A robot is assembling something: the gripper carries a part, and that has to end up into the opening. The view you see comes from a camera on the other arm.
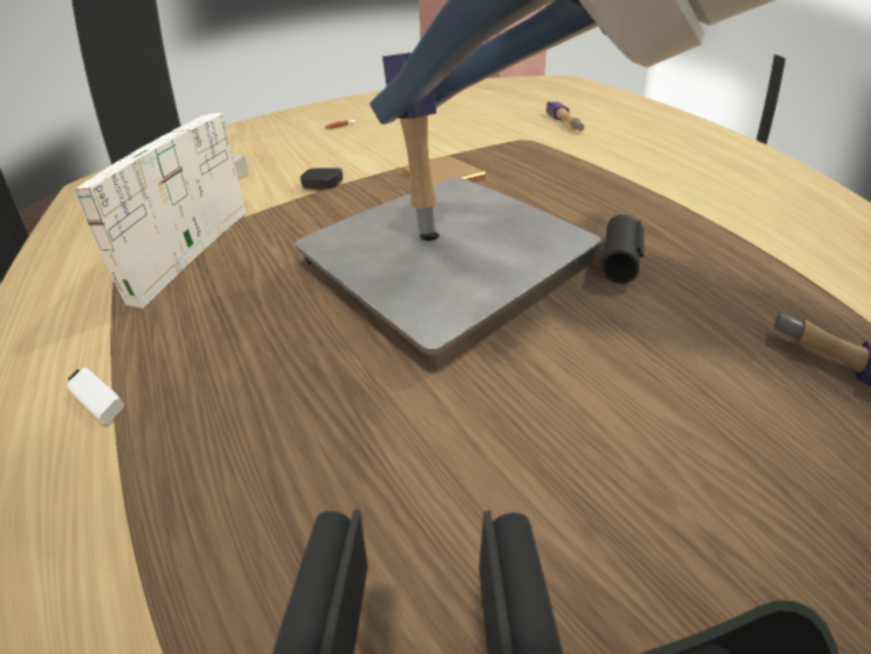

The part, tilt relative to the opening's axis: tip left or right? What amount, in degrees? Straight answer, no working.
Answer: 4 degrees right

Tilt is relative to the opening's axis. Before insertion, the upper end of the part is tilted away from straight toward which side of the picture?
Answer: Left

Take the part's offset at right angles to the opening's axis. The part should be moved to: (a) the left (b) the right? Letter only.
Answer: b

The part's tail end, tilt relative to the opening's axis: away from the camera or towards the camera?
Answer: Away

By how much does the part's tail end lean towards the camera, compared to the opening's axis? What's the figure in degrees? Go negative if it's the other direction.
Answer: -6

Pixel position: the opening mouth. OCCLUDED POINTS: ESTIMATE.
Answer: [429, 235]

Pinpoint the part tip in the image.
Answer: [427, 230]

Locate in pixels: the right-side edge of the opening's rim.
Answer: [439, 235]

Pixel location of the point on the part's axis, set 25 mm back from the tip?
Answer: [421, 183]

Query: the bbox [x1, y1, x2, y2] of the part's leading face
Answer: [418, 227, 435, 234]

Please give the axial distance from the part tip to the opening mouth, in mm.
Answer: 3

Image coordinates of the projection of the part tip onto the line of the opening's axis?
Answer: [429, 231]

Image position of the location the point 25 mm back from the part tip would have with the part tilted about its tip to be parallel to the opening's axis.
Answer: [425, 184]

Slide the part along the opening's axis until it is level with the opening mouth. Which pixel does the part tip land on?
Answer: [427, 235]
